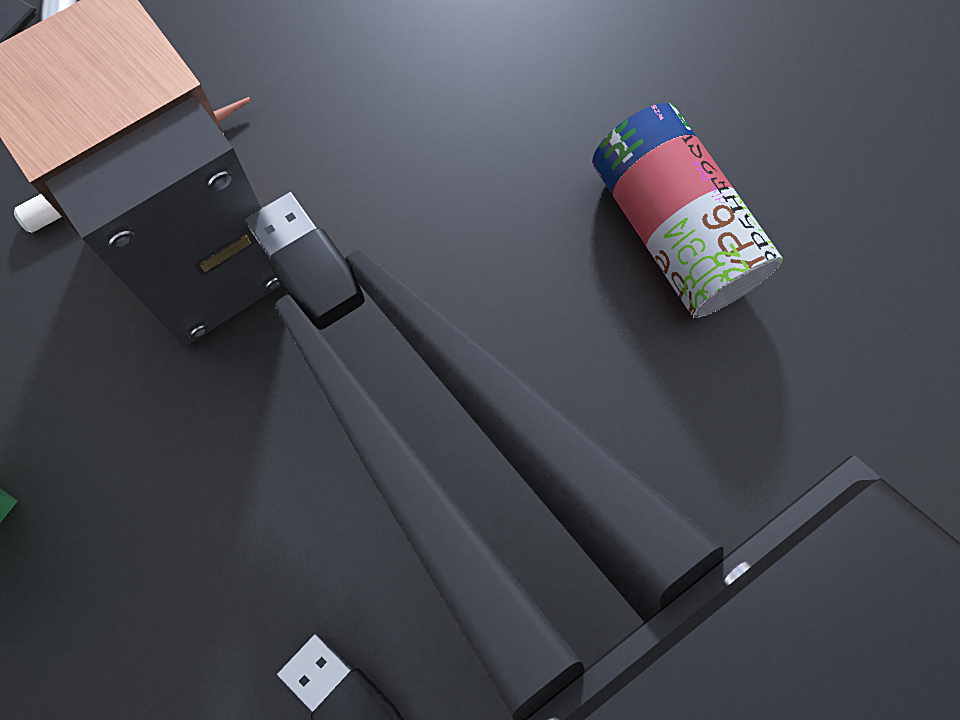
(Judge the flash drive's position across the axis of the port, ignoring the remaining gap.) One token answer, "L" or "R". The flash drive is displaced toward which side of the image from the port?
R

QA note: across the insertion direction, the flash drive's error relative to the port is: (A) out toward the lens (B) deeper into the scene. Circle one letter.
A

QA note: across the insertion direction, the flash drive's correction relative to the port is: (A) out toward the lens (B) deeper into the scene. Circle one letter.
B
